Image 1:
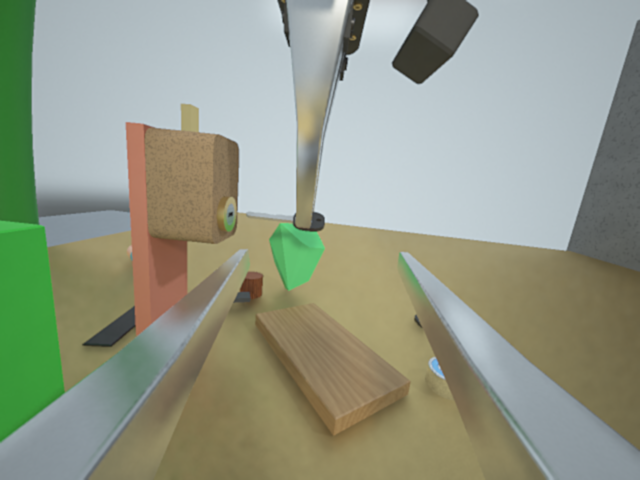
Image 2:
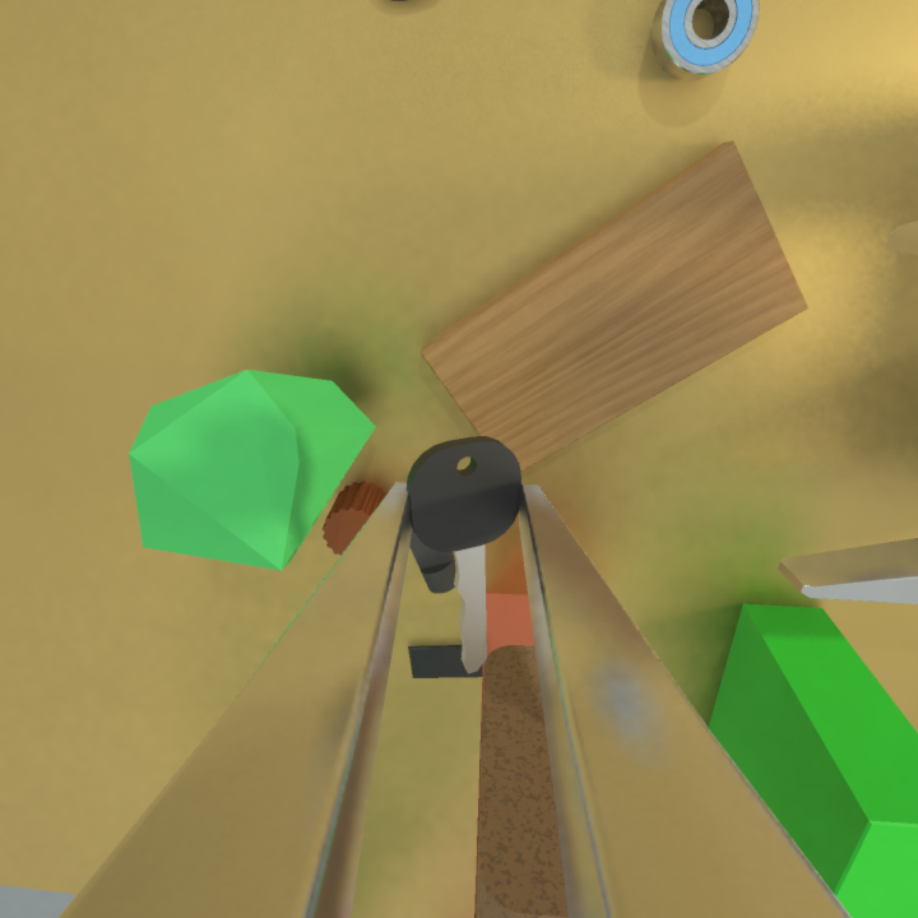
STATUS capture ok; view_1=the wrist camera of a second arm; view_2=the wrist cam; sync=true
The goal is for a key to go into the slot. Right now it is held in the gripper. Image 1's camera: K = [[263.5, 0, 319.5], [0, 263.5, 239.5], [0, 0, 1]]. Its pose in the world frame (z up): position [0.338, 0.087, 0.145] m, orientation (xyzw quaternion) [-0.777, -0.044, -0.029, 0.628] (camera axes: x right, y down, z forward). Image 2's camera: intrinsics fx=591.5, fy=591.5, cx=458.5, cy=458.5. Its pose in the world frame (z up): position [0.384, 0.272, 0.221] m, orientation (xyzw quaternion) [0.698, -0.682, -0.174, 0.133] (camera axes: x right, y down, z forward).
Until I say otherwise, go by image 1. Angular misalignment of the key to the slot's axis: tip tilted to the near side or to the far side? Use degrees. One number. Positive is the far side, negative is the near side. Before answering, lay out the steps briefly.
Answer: If it were straight, the key would be seen about 73° from end-on
It's seen about 76° from end-on
Its tail end leans 76 - 73 = 3° to the far side, so its tip points to the near side
Answer: -3
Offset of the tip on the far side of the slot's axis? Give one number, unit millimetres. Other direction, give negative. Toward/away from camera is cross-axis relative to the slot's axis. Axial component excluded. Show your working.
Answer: Image 1: tip at [246, 213], slot at [230, 214]
Image 2: tip at [470, 669], slot at [596, 688]
Let g be the gap along the axis, d the offset away from image 1's camera, and s the offset downward in image 1
s ≈ -1.5 mm
In image 1 it looks 10.6 mm out along the axis: 0.94 g + 0.34 d = 10.6
In image 2 it looks -28.2 mm across the axis (right is positive): -0.99 d - 0.1 s = -28.2
Solving: g = 0.9 mm, d = 28.6 mm
Answer: 28.6
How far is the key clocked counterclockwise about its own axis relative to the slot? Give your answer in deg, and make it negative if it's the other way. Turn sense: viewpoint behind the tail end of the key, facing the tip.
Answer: 24
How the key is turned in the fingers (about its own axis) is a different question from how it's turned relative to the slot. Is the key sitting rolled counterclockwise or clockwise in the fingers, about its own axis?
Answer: counterclockwise
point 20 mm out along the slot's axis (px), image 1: [262, 217]
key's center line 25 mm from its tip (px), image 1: [280, 217]
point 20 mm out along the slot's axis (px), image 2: [606, 618]
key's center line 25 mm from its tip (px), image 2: [468, 579]
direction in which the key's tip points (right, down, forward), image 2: [0.03, 0.91, 0.41]
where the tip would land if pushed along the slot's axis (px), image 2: [470, 672]
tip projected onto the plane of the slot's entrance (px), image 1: [244, 213]
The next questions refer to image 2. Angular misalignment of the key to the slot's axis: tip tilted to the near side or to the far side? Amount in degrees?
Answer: 0°
